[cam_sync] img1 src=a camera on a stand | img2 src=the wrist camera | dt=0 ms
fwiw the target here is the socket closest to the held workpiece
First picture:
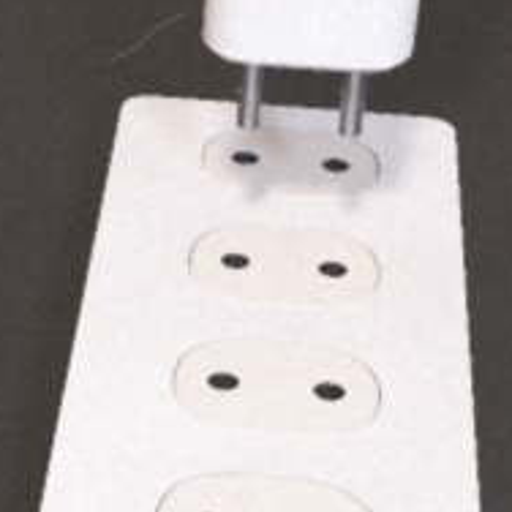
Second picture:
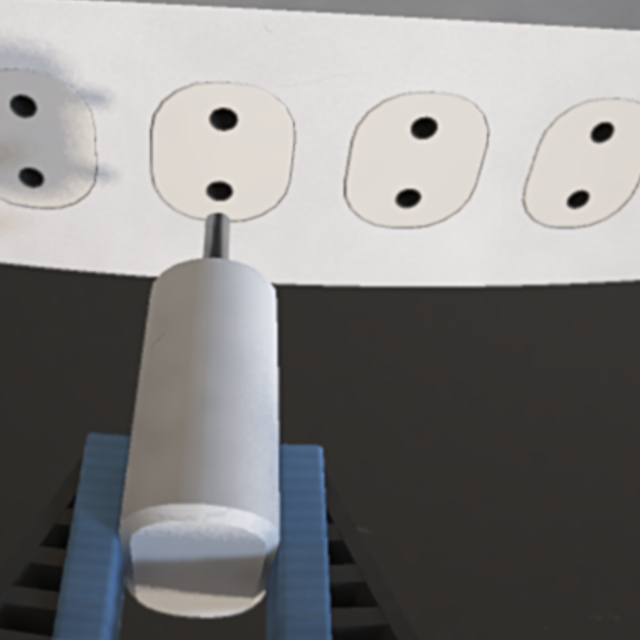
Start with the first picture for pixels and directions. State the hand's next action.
It's lined up and straight, so push it straight in.
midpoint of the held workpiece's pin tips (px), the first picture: [298, 130]
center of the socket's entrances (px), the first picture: [283, 265]
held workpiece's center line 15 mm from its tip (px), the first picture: [305, 58]
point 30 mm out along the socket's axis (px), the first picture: [298, 130]
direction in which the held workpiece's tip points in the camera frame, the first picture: [0.01, 0.82, 0.57]
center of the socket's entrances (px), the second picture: [221, 156]
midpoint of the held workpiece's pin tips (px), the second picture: [215, 258]
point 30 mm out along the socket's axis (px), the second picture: [215, 258]
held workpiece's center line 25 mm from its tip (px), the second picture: [209, 369]
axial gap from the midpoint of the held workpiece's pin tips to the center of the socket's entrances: 30.1 mm
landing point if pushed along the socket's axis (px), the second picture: [221, 156]
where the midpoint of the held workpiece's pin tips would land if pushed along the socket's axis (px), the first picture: [283, 265]
